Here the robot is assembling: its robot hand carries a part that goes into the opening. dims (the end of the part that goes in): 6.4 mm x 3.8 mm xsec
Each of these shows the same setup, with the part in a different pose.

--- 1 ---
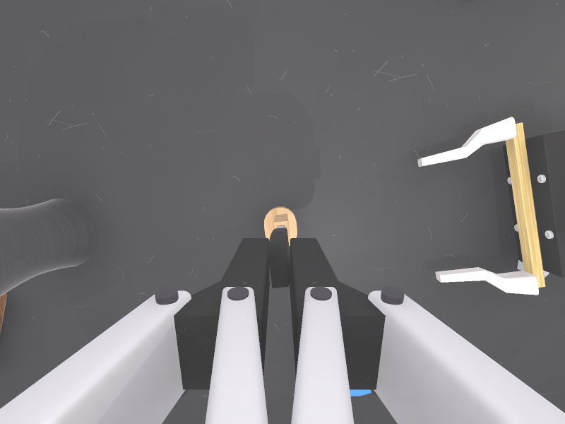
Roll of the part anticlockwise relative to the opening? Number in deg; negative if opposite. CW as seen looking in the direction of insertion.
0
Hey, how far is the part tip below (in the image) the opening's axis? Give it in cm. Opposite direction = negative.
0.0
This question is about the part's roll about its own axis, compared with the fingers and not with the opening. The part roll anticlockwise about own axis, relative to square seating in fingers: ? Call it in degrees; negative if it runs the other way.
7
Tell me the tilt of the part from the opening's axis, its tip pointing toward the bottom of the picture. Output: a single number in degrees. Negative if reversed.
0
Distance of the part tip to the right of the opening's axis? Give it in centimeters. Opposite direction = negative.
0.0
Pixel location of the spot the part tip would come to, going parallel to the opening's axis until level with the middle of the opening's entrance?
(281, 231)

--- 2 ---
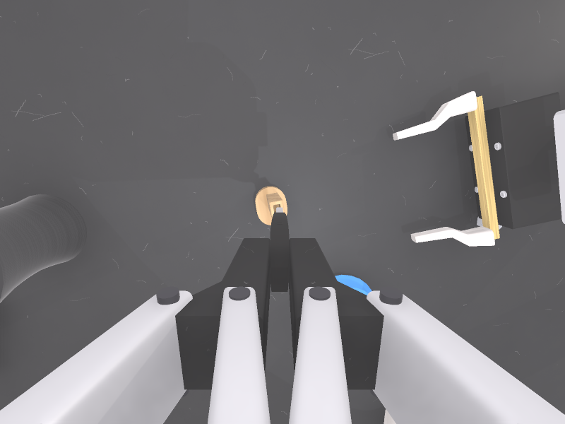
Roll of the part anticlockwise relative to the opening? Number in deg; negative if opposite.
-10
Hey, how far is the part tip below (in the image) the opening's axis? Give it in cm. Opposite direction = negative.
-0.1
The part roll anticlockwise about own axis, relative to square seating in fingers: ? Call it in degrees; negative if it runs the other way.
0
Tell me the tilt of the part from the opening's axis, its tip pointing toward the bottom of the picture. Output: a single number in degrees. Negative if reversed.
-5
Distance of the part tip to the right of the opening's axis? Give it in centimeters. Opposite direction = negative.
0.0
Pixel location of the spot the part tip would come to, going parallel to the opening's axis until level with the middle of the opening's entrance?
(277, 208)

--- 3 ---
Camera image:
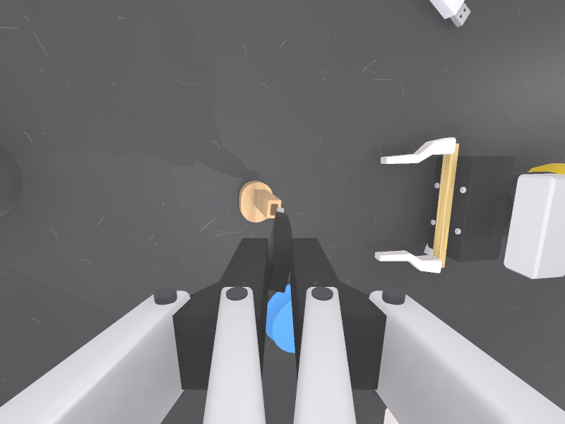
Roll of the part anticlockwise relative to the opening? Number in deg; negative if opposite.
-8
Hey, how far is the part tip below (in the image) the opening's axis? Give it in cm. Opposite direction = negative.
0.0
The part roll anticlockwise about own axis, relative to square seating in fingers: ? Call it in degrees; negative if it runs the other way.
-13
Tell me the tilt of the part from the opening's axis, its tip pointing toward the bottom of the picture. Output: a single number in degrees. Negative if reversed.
-1
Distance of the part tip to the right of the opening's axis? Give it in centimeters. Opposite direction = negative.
0.1
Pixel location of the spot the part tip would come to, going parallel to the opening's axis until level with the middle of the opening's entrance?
(276, 209)

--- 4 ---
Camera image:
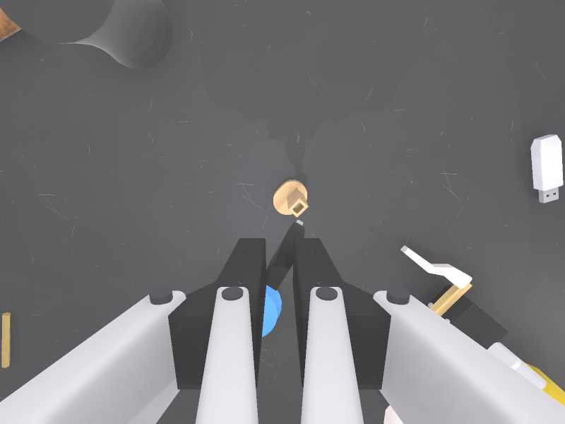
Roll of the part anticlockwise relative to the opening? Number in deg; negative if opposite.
14
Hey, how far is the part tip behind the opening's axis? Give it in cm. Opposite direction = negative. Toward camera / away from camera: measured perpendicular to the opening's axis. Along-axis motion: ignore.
0.2
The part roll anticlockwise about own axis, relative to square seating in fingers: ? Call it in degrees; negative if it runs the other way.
-29
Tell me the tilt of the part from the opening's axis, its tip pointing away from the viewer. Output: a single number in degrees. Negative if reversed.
8
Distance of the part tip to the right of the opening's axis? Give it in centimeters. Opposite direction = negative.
-0.3
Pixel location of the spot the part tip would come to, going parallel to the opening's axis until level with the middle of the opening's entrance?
(295, 211)

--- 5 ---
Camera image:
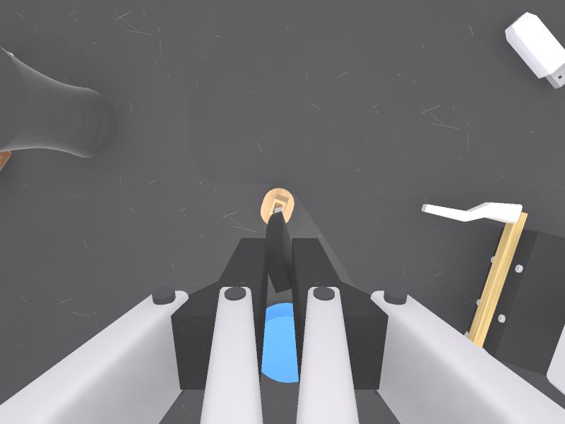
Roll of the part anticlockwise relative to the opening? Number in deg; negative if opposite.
37
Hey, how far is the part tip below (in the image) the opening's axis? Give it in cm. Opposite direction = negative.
0.1
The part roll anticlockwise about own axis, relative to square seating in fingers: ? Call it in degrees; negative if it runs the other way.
19
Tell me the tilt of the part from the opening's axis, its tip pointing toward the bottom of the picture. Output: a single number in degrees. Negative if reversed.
-9
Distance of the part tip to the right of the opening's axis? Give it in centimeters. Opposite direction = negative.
0.2
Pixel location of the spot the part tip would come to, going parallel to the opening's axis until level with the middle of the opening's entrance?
(280, 210)

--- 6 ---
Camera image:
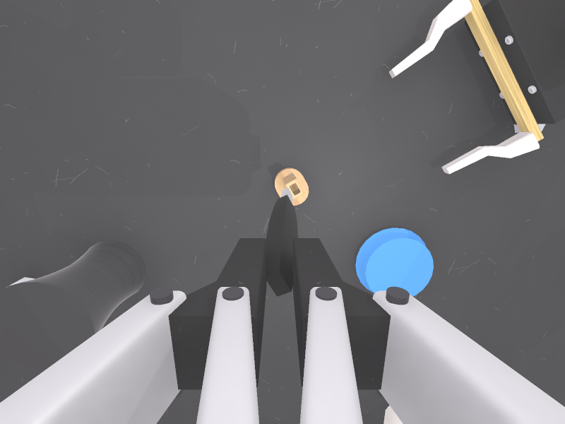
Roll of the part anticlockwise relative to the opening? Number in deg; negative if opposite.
-3
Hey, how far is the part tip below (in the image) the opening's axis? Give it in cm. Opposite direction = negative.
-0.1
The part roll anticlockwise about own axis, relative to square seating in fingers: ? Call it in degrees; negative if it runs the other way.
28
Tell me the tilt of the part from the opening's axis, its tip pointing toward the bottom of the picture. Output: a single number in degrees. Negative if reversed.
-13
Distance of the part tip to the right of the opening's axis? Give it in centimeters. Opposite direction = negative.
-0.6
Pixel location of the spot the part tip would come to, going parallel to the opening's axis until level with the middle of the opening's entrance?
(285, 187)

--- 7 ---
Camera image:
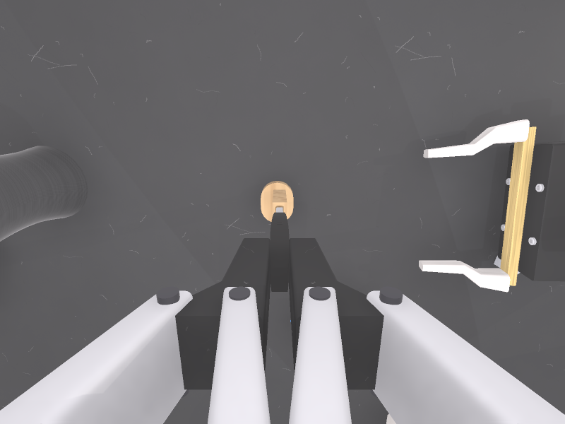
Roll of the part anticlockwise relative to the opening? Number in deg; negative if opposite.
0
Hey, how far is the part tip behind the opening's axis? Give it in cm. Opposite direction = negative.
0.0
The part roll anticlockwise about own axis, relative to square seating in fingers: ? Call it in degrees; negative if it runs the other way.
0
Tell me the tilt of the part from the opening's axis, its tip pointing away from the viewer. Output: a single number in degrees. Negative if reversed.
0
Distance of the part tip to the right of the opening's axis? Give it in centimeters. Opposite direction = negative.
0.0
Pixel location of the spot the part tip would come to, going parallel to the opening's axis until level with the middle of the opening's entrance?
(279, 211)

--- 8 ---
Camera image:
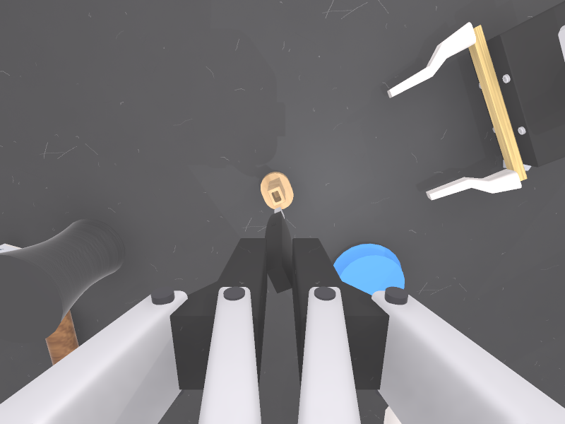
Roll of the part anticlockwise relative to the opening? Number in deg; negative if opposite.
0
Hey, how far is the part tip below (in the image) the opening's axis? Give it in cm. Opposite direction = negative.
0.4
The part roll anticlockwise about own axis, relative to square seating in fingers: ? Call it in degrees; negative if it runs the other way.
23
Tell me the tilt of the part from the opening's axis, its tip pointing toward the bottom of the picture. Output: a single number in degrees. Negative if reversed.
0
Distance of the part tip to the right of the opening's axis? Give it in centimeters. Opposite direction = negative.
0.2
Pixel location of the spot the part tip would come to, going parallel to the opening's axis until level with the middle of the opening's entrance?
(279, 203)
